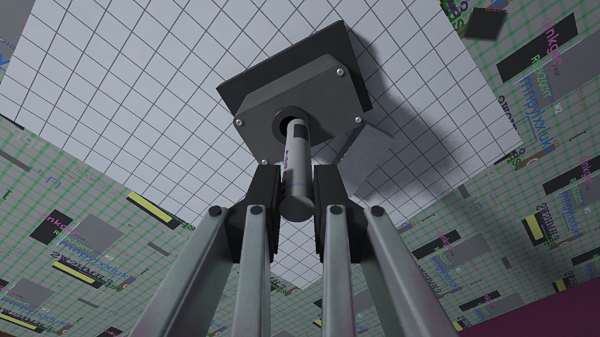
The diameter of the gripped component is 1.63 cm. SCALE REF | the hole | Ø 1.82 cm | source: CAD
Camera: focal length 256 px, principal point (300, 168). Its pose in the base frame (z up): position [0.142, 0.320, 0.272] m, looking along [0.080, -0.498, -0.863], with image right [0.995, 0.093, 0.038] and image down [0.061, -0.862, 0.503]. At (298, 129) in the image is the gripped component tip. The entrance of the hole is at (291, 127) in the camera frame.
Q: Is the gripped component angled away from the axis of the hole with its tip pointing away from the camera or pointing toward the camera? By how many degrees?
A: 2° toward
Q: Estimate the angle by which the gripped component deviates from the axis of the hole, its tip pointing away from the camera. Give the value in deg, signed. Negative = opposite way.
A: -2
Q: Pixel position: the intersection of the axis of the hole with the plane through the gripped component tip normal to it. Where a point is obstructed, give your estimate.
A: (291, 128)
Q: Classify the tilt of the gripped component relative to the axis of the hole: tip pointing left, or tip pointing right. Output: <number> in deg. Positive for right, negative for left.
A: 2
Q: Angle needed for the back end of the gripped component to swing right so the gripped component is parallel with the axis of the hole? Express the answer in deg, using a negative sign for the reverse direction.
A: 2
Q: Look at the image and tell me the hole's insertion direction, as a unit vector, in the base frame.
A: [0.00, 0.00, -1.00]
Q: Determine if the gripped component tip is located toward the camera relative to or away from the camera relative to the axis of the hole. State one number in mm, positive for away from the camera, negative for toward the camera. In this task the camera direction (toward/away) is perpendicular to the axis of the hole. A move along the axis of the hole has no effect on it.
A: 0
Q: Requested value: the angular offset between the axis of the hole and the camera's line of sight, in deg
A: 21
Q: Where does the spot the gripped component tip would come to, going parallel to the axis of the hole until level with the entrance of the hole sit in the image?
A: (298, 127)
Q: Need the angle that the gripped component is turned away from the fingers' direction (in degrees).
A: 0
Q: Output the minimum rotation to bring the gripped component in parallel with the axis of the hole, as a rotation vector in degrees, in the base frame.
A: [-3, 2, 0]
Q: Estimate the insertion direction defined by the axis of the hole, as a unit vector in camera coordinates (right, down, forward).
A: [-0.04, -0.50, 0.86]
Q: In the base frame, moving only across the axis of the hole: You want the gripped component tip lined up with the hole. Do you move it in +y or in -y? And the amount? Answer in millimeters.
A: 0 mm
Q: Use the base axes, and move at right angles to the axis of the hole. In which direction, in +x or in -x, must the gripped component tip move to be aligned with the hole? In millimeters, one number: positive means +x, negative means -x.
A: -5
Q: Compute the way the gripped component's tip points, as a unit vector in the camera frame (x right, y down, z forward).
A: [0.00, -0.54, 0.84]
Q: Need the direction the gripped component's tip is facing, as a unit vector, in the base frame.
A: [0.03, 0.05, -1.00]
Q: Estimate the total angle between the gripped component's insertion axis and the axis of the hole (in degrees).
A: 3
